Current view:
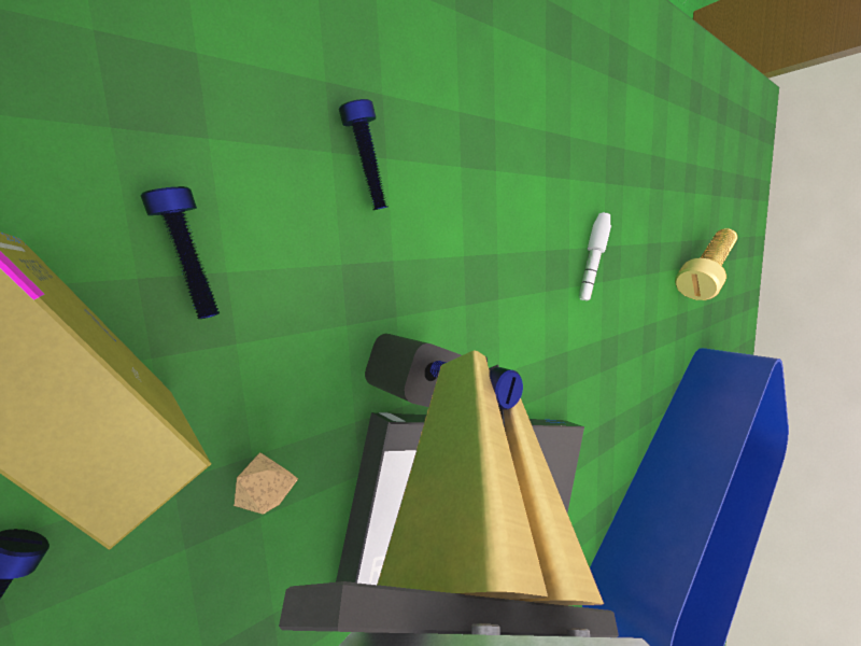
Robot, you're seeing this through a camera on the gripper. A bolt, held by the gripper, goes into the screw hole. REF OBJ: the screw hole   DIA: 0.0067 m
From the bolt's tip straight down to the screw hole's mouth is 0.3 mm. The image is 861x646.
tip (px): [436, 368]
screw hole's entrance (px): [431, 371]
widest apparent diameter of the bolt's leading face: 17 px
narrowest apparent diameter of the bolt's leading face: 13 px
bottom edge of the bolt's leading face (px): [434, 376]
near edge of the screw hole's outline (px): [424, 369]
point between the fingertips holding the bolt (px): [475, 367]
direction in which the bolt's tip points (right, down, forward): [-0.60, -0.09, 0.79]
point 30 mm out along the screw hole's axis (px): [497, 393]
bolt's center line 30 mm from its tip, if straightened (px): [503, 388]
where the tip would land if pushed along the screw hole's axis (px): [436, 368]
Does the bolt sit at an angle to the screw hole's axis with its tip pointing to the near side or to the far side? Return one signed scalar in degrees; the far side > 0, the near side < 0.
2
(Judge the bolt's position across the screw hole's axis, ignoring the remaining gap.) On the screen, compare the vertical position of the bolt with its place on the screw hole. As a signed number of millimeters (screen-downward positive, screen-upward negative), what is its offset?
-1.6 mm
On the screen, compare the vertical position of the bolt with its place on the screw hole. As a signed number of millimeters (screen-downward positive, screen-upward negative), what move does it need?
+1.6 mm
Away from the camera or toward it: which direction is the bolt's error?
Away from the camera.
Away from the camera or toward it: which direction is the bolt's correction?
Toward the camera.
